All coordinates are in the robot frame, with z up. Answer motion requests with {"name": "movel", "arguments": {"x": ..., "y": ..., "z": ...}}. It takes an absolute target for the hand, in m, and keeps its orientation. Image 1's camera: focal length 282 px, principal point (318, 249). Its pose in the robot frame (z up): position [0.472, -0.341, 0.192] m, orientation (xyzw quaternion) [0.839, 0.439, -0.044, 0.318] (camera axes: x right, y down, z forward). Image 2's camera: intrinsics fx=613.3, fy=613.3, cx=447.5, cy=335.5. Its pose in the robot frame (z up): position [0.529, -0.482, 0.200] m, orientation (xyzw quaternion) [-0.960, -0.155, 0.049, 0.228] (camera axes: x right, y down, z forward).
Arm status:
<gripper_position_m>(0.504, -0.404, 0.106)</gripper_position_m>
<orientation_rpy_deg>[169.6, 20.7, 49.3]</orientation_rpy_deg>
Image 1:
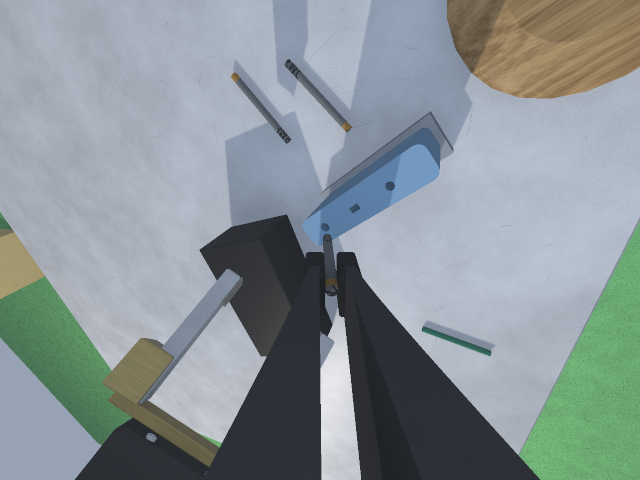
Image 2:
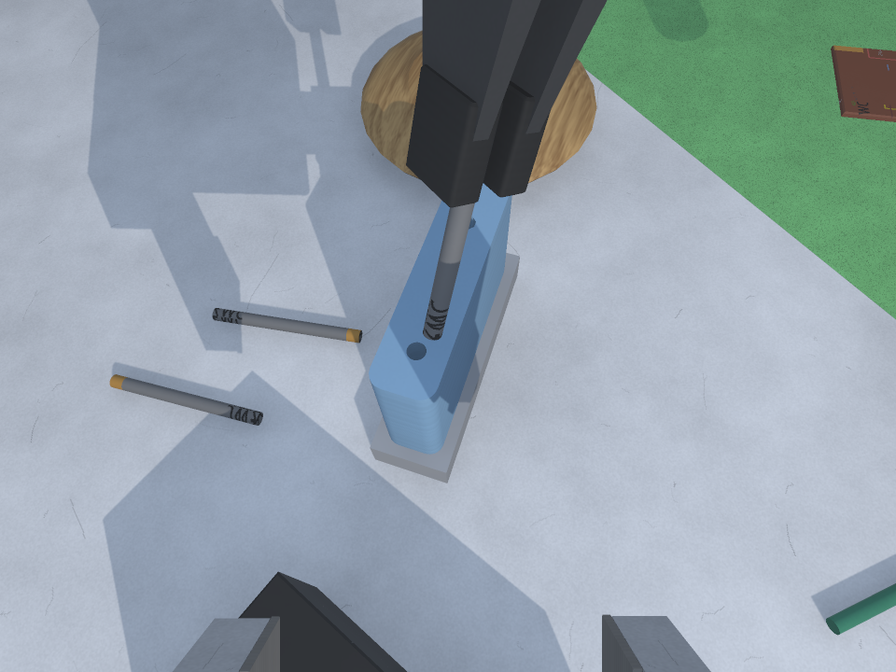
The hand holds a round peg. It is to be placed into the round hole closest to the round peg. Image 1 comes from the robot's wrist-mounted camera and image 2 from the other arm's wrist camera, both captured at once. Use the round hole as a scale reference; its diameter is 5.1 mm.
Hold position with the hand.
{"name": "movel", "arguments": {"x": 0.504, "y": -0.404, "z": 0.106}}
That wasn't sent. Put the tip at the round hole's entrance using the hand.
{"name": "movel", "arguments": {"x": 0.500, "y": -0.406, "z": 0.098}}
